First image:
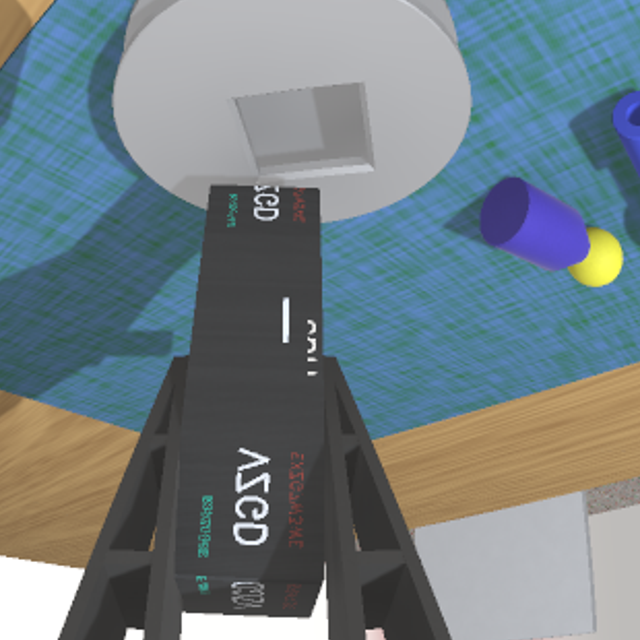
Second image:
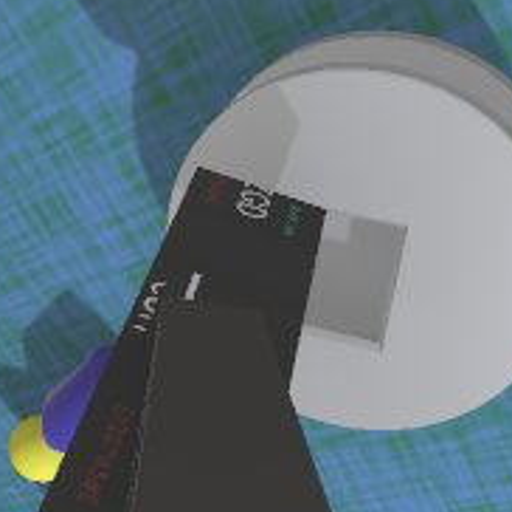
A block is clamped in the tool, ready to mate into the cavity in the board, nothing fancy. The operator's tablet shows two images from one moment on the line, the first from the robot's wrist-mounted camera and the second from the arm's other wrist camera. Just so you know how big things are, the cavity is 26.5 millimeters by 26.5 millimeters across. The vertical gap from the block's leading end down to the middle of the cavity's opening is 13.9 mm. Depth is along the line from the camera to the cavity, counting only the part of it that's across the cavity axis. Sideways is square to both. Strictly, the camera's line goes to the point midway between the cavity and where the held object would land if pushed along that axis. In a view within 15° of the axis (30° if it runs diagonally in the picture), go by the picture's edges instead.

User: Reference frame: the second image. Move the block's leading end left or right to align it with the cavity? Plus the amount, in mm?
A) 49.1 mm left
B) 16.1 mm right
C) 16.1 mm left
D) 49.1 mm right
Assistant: B

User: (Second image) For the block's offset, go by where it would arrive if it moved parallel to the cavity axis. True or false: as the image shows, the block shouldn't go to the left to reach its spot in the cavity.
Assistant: True

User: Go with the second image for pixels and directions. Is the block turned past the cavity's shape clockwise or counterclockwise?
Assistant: clockwise

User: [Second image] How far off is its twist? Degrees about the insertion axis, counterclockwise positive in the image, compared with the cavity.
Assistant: -12.3

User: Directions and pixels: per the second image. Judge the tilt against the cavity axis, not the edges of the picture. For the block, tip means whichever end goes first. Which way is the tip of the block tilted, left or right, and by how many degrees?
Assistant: Left, 8.6 degrees

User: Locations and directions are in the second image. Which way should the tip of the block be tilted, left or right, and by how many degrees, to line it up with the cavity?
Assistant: Right, 8.6 degrees

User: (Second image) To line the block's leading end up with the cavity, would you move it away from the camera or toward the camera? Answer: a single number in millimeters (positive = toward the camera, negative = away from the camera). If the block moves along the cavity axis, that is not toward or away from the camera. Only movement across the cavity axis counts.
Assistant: -6.5

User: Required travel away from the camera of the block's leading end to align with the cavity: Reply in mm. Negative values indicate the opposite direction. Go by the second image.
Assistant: 6.5
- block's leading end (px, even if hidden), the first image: (264, 223)
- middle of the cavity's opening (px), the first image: (305, 136)
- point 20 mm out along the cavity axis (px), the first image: (307, 205)
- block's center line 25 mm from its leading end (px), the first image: (259, 307)
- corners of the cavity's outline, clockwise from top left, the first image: (233, 102), (358, 86), (369, 168), (259, 179)
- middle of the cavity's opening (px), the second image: (322, 276)
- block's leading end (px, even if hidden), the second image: (243, 242)
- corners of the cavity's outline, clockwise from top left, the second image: (264, 202), (400, 230), (376, 346), (254, 316)
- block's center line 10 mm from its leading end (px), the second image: (234, 271)
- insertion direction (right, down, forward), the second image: [0.36, -0.60, 0.71]
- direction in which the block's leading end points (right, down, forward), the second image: [0.21, -0.64, 0.74]
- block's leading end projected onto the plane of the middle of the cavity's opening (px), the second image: (266, 209)
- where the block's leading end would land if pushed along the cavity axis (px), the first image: (264, 177)
